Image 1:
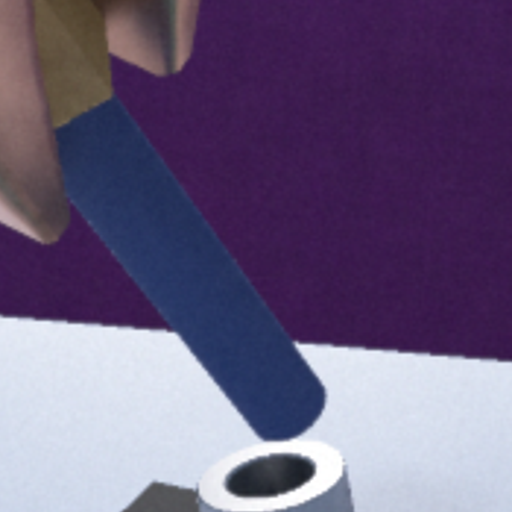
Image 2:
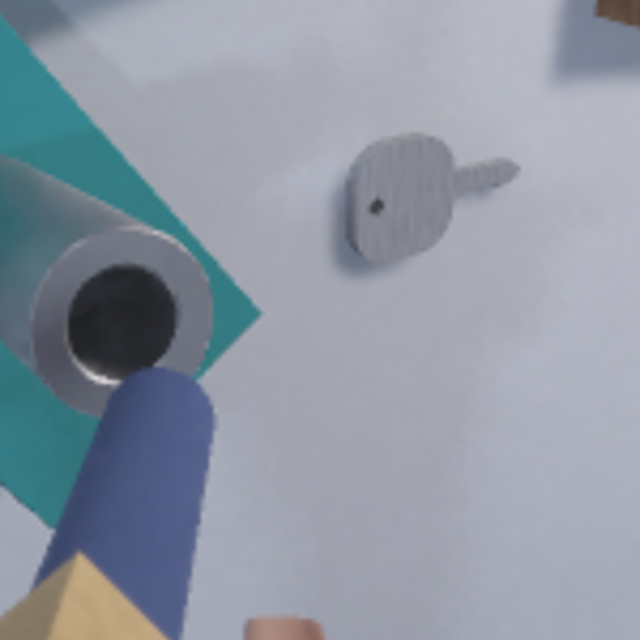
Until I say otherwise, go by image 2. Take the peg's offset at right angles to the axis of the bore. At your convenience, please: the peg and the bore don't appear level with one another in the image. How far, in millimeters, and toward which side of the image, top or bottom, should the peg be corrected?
Toward the top, 7.7 mm
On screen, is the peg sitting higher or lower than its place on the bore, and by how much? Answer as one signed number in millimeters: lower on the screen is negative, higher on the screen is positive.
-7.7 mm
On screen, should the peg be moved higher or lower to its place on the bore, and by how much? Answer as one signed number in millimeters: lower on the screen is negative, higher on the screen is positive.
+7.7 mm
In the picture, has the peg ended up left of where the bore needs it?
Yes
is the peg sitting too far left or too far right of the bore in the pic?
too far left
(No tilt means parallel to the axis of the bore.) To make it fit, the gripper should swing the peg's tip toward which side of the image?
Left
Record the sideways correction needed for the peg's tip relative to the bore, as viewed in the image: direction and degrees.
Left, 27°
